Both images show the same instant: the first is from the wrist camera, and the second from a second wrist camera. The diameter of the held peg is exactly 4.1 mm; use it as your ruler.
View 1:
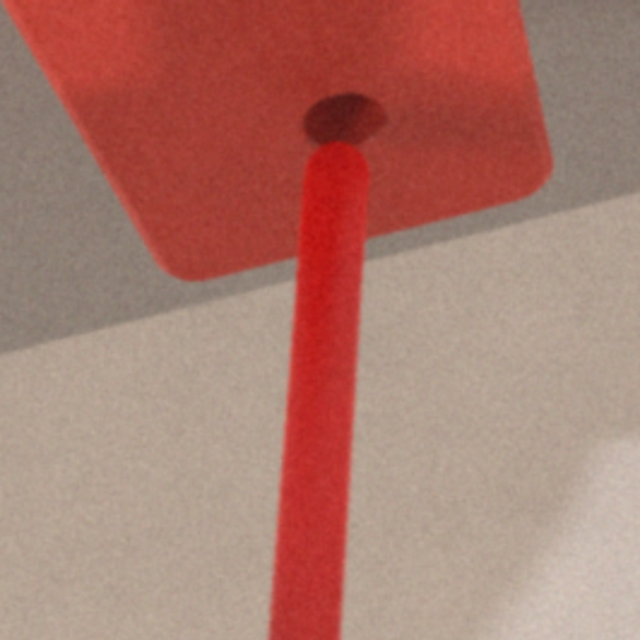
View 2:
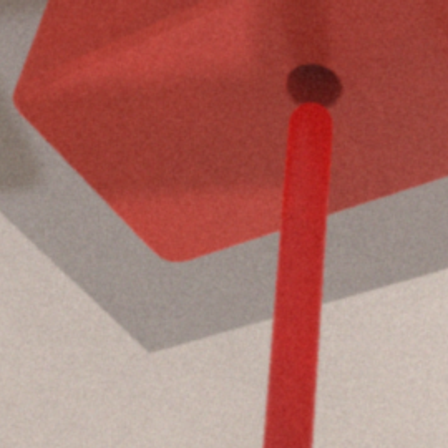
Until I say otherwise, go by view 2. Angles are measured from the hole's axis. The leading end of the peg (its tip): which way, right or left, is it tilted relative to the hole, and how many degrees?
Left, 5°
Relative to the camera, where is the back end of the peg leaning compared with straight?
Away from the camera
